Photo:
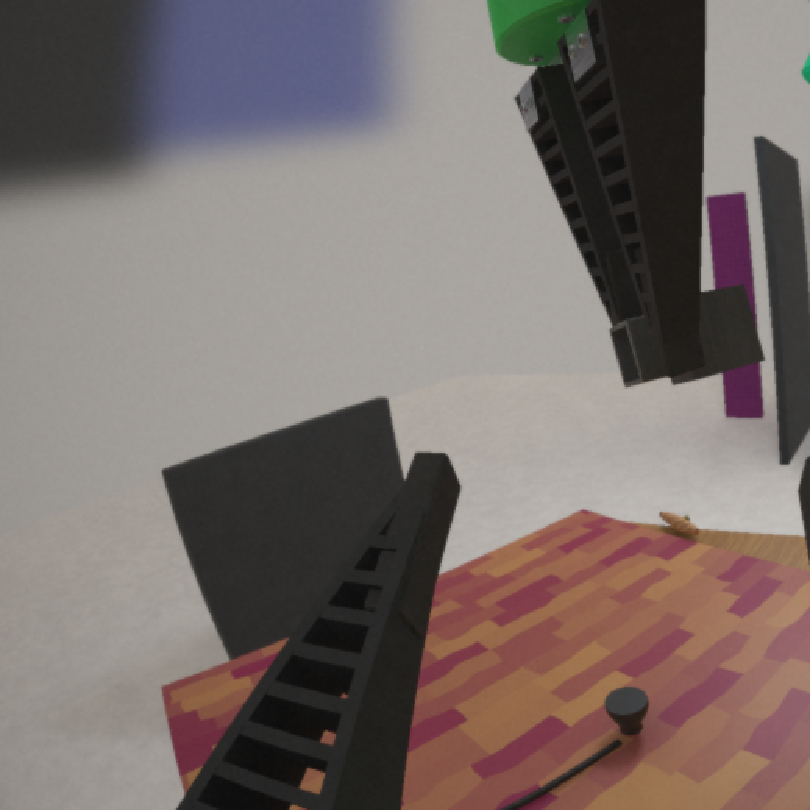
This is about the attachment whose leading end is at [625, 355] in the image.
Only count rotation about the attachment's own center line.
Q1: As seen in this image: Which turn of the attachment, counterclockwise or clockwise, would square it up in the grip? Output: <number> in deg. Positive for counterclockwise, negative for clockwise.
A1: -14
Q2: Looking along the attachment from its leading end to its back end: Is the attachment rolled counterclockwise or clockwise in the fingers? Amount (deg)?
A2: Counterclockwise, 14 deg
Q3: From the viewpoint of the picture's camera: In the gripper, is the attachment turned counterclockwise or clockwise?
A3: Counterclockwise
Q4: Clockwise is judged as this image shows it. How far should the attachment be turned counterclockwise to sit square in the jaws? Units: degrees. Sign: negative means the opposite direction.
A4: -14
